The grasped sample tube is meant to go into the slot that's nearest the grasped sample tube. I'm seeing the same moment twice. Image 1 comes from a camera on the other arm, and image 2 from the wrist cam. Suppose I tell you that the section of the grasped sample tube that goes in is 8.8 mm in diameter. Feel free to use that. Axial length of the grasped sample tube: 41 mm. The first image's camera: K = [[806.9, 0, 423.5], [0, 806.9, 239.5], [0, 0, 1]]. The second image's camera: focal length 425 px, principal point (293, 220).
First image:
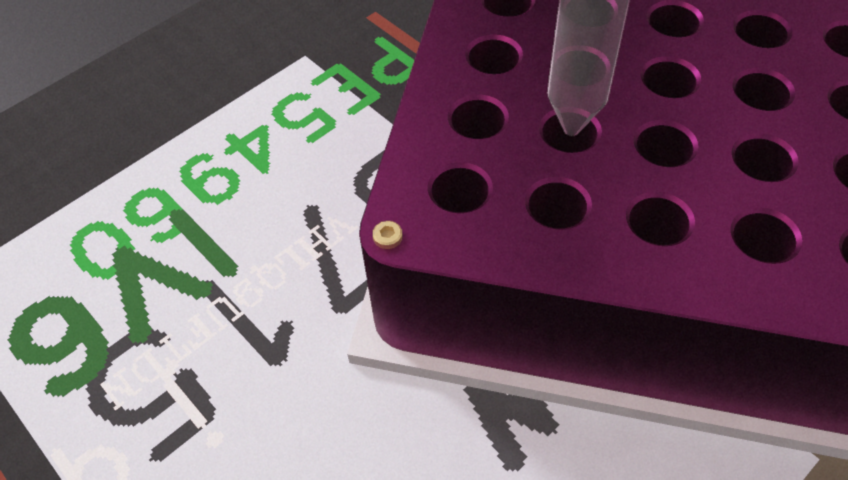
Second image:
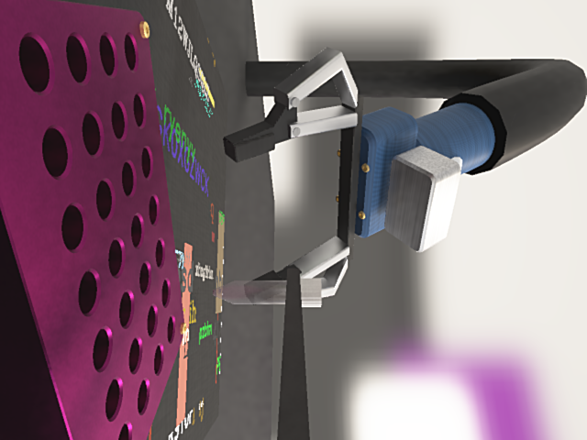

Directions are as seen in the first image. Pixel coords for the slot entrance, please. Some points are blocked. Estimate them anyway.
(558, 202)

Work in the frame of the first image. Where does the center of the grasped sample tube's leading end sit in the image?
(571, 130)

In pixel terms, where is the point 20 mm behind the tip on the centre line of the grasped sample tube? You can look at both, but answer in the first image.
(589, 28)

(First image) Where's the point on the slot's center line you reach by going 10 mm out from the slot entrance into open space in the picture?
(564, 165)

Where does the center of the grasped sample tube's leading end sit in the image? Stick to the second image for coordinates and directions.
(213, 292)

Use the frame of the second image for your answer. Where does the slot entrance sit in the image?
(166, 292)

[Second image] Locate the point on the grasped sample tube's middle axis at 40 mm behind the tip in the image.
(317, 292)

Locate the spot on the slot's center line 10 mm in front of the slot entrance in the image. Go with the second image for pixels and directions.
(192, 292)

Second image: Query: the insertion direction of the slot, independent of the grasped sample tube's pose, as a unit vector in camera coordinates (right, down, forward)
[-1.00, 0.00, 0.00]

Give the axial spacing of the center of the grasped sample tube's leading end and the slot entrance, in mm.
18.2 mm

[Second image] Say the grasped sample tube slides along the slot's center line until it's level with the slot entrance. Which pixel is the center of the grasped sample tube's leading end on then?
(166, 292)

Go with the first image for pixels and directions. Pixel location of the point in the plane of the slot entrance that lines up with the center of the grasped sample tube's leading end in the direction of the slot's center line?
(559, 202)

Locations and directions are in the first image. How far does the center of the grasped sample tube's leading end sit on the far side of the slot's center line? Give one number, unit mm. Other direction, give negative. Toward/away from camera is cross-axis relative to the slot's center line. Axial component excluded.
0.1
